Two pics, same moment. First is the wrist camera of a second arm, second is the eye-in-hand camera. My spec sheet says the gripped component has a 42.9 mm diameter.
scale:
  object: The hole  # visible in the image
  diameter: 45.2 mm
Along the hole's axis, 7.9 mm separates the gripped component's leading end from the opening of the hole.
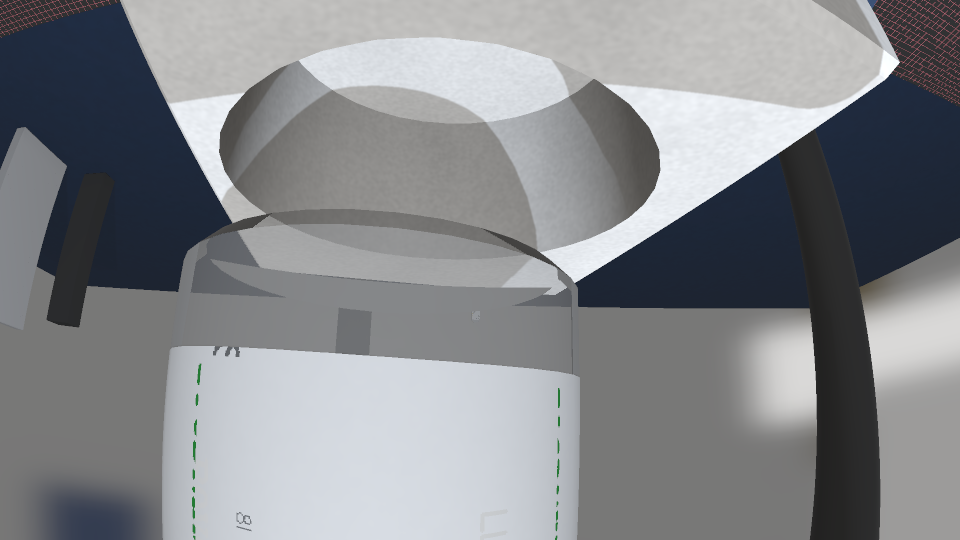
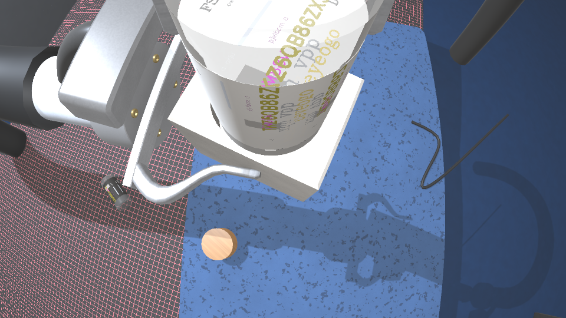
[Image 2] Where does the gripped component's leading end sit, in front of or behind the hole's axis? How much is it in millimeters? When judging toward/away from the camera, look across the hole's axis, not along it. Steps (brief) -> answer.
Image 2: leading end at (271, 104), hole at (261, 96)
Image 1: leading end at (380, 278), hole at (437, 191)
Let g be the gap along the axis, d the offset away from image 2's camera, and s the offset to the right in image 2
s ≈ 4.1 mm
In image 2 it looks -3.7 mm out along the axis: 0.43 g + 0.9 d - 0.03 s = -3.7
In image 1 it looks 10.0 mm out along the axis: 0.9 g - 0.16 d + 0.41 s = 10.0
Solving: g = 7.9 mm, d = -7.7 mm
So: in front, 7.7 mm
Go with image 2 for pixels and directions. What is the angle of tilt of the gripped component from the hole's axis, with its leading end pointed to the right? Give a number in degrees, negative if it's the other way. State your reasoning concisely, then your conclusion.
Leading end at (271, 104)
50 mm back along its center line: (272, 23)
If it were straight, that would be at (271, 22)
The difference has a component of 1.6 px to the right
At about 4.15 px/mm, that's 1.6 / 4.15 = 0.4 mm
Its tail end leans asin(0.4 / 50) = 0° that way
So: 0
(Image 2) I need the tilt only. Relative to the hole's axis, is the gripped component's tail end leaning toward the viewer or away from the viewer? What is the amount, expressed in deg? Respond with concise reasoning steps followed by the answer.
Leading end at (271, 104)
50 mm back along its center line: (272, 23)
If it were straight, that would be at (271, 22)
The difference has a component of 0.8 px toward the viewer
At about 3.05 px/mm, that's 0.8 / 3.05 = 0.3 mm
Its tail end leans asin(0.3 / 50) = 0° that way
So: 0°
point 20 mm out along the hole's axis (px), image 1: (428, 388)
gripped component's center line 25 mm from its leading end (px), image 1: (369, 507)
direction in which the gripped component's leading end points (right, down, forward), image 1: [0.02, -0.96, 0.28]
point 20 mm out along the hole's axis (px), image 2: (259, 73)
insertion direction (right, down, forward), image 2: [-0.03, 0.23, 0.97]
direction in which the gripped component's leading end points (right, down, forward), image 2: [-0.04, 0.22, 0.97]
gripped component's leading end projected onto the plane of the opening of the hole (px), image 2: (271, 112)
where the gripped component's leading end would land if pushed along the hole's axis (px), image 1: (386, 213)
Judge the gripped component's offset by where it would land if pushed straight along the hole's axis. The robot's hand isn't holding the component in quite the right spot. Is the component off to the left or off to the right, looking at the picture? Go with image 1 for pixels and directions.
It's off to the left.
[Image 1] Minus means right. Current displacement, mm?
5.4 mm
